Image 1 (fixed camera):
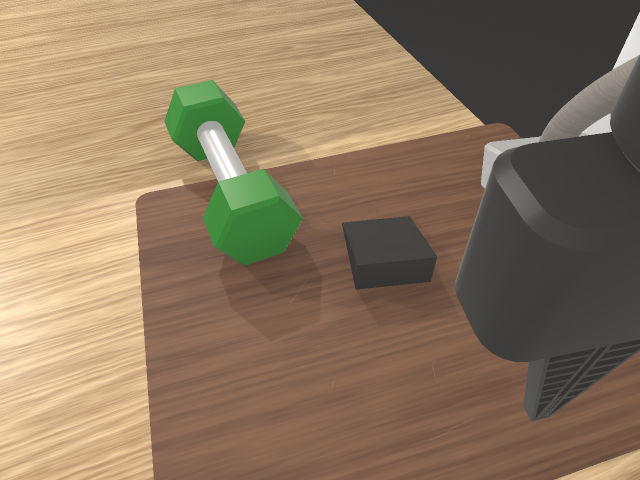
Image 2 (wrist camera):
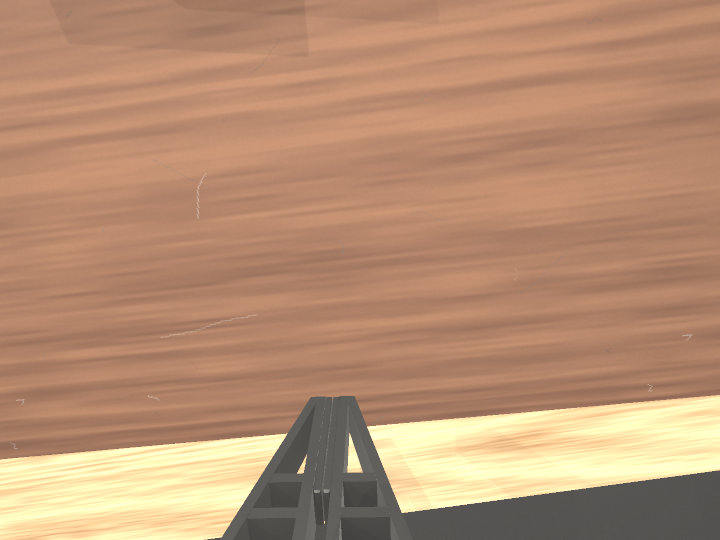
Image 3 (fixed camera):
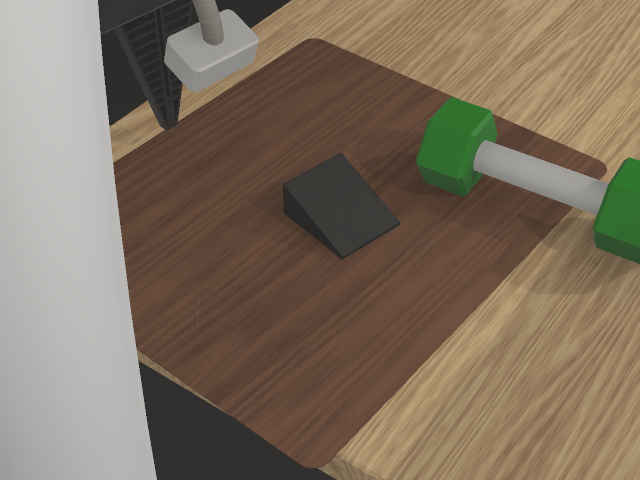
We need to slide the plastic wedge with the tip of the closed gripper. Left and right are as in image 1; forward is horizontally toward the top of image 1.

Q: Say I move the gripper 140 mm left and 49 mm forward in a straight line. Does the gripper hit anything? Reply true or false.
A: false
